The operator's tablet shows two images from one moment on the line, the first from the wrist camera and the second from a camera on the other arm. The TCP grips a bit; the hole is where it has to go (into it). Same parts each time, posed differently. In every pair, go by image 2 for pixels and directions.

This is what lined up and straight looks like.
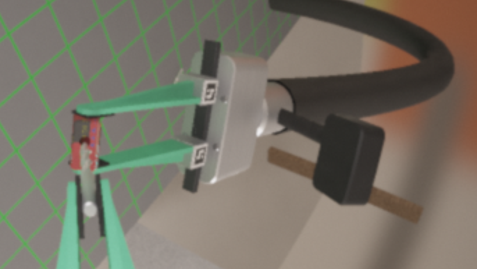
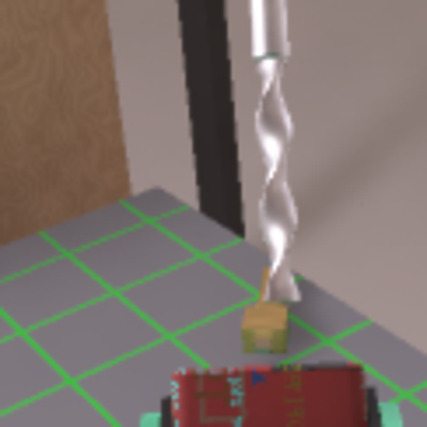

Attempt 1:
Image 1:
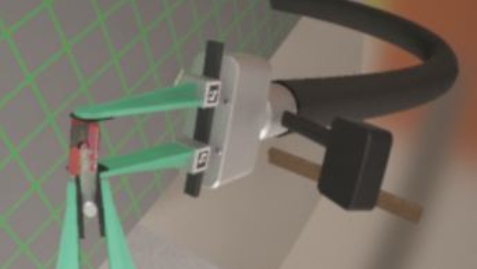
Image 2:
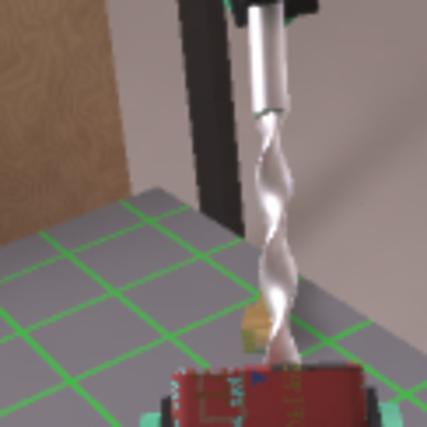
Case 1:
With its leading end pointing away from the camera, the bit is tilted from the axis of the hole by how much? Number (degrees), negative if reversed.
0

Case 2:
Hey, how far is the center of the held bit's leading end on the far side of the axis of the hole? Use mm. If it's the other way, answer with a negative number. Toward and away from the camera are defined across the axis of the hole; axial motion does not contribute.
-1.0
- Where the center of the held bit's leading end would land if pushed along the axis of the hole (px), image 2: [282, 368]
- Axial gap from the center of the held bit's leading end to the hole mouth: 0.7 mm

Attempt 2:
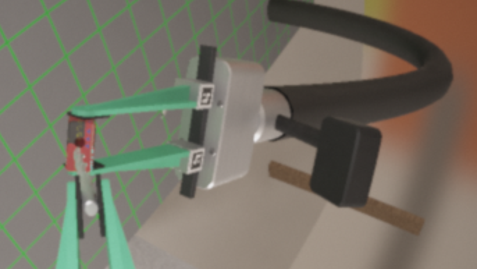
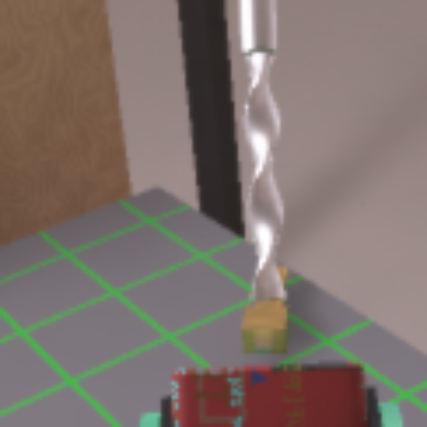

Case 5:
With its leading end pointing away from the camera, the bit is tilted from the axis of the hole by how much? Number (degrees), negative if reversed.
3

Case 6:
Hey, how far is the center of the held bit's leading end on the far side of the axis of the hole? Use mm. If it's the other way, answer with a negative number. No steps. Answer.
0.6
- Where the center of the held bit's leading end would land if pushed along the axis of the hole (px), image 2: [271, 370]
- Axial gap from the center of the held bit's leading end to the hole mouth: 10.1 mm

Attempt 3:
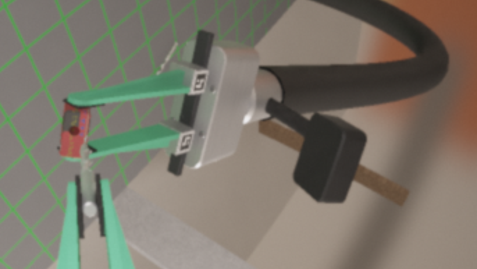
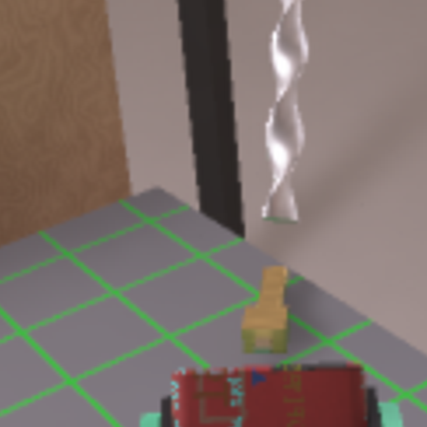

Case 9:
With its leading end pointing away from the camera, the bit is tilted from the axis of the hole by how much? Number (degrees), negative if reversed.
-1

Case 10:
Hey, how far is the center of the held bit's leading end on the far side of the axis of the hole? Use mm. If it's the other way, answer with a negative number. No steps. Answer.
-5.2
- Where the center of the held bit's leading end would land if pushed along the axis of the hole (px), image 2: [287, 365]
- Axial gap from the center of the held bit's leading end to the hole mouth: 20.1 mm
